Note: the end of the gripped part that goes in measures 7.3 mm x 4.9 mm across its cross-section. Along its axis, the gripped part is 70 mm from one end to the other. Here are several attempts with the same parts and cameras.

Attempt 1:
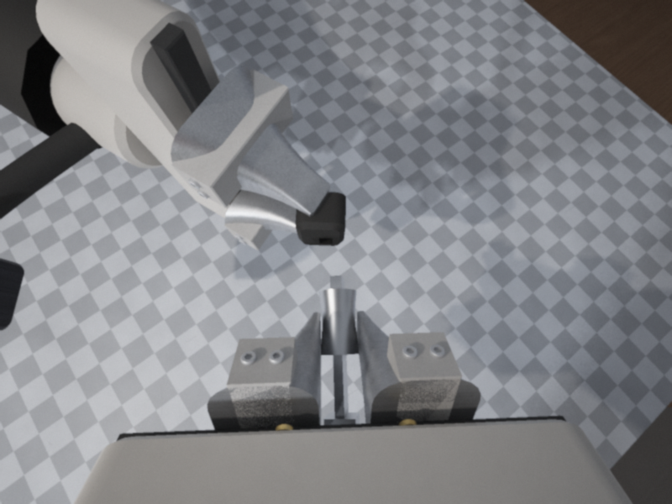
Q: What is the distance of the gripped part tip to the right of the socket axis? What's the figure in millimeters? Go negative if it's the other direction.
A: 6
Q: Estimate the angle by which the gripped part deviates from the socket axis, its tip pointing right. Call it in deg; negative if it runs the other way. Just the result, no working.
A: -4
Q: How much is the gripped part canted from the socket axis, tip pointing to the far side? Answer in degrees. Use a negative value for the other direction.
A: 0
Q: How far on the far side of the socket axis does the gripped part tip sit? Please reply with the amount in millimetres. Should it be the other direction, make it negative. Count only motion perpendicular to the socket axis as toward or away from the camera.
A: 0
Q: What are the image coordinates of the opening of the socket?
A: (325, 241)

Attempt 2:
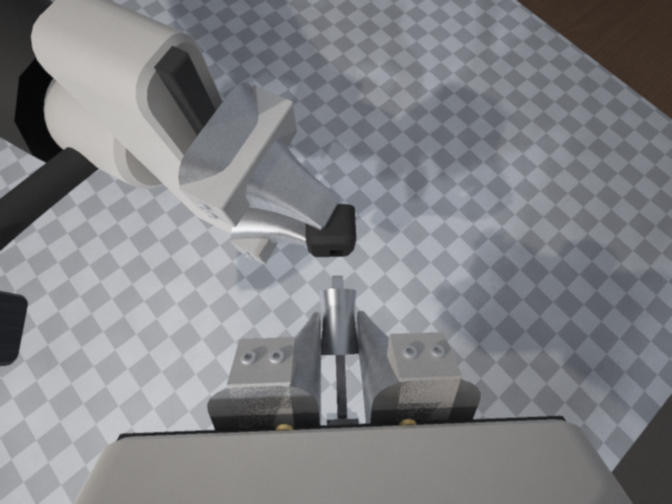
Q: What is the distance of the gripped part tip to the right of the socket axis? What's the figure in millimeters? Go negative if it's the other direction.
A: 0
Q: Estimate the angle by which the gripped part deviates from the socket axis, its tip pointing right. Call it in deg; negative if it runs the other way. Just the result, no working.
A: 0
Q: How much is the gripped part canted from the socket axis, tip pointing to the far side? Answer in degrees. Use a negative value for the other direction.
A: 0
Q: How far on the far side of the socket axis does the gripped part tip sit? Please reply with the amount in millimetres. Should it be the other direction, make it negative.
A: 0
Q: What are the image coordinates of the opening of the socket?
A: (336, 252)

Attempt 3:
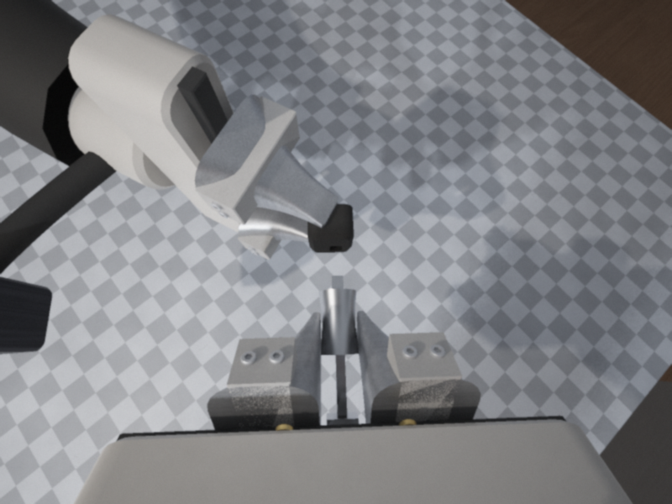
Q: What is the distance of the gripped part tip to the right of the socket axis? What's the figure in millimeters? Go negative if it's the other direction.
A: 0
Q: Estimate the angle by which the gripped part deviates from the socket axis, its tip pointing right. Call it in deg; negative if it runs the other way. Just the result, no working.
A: 0
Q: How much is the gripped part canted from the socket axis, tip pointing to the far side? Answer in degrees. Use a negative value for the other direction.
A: 0
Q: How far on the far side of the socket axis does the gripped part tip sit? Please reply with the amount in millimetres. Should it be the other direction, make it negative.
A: -12
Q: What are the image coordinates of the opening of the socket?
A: (335, 248)

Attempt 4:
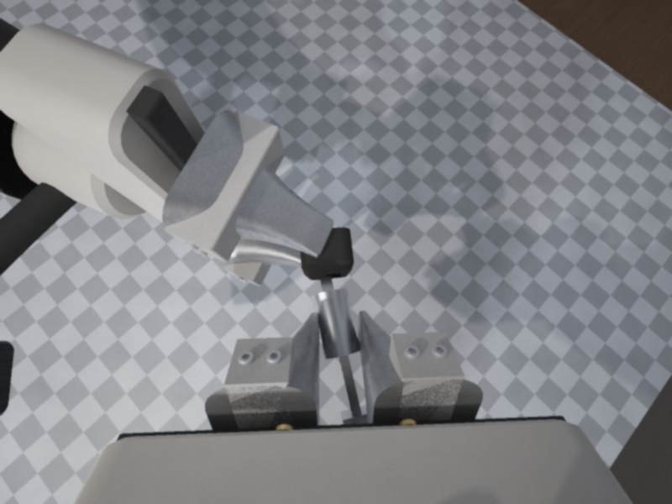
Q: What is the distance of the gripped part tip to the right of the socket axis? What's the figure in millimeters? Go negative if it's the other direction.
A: -4
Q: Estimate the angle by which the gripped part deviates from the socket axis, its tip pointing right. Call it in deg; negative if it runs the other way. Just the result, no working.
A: -7
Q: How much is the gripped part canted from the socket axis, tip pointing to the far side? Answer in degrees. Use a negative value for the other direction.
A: -3
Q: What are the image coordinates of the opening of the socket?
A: (333, 275)

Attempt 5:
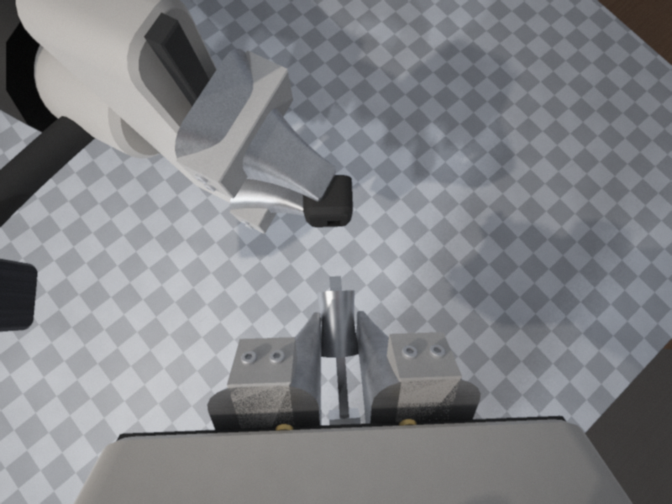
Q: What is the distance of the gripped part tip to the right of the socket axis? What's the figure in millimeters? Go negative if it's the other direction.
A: 0
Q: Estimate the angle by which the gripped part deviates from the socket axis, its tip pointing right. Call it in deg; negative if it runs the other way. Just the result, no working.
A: -2
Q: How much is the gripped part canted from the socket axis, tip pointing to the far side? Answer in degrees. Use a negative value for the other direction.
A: 0
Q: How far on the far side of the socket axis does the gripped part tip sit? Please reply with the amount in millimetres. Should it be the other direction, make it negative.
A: -4
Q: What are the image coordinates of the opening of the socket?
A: (333, 223)

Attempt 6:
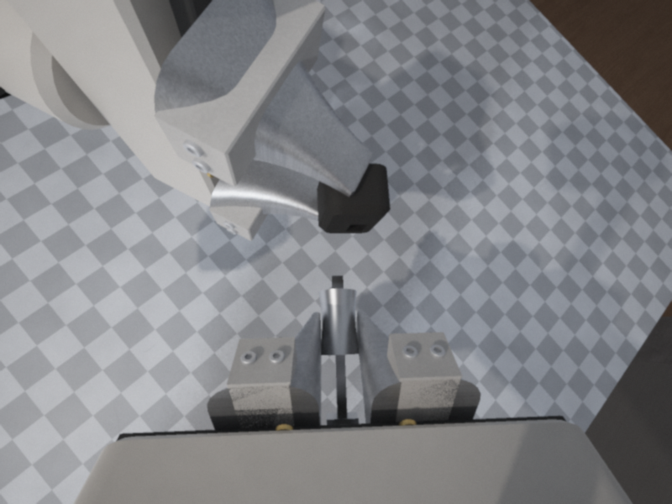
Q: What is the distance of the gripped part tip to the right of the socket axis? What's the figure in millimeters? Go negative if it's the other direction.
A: -9
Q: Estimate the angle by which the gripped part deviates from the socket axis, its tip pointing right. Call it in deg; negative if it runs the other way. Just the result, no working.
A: 1
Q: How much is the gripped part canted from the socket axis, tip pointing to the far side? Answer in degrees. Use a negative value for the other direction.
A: 4
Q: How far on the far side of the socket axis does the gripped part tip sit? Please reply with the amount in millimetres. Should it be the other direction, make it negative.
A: 31
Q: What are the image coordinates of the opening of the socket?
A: (356, 228)

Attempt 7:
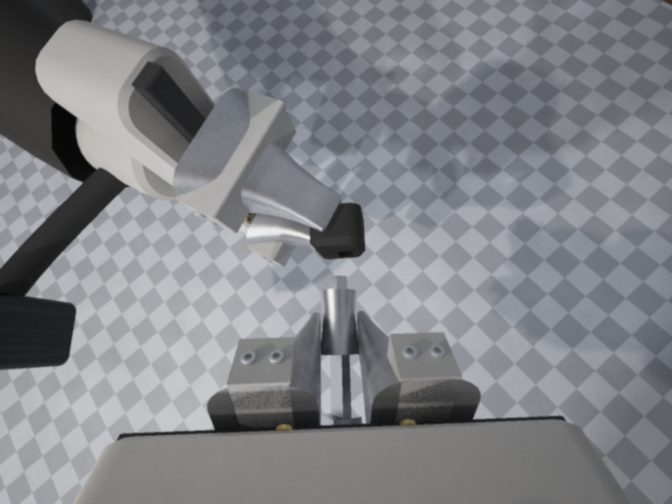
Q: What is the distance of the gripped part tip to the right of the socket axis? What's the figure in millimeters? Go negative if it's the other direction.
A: -4
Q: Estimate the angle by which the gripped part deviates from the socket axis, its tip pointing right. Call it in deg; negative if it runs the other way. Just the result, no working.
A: 0
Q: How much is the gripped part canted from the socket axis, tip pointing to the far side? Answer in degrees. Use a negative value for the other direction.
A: 0
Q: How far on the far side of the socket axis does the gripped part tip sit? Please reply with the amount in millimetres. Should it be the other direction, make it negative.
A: 6
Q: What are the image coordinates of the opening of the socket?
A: (345, 254)

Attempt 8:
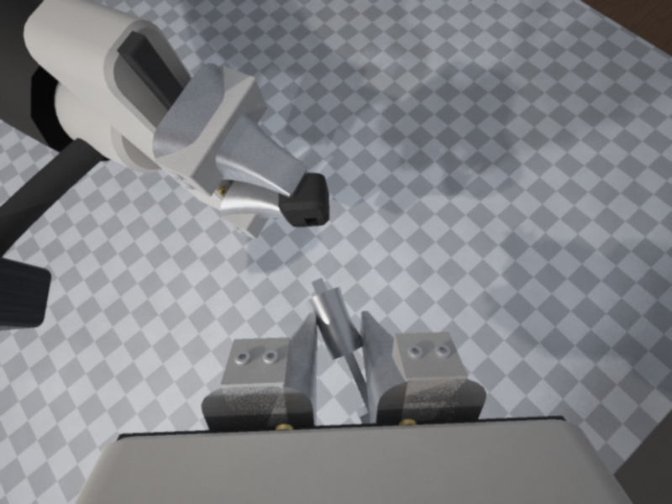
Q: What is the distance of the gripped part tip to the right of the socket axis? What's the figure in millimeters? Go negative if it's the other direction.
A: 2
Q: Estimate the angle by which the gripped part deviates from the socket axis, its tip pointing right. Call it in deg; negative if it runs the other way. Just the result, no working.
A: -22
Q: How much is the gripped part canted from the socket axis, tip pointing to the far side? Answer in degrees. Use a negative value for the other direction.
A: -3
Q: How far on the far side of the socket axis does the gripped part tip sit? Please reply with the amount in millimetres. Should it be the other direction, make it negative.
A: -6
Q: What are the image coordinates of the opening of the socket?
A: (311, 221)
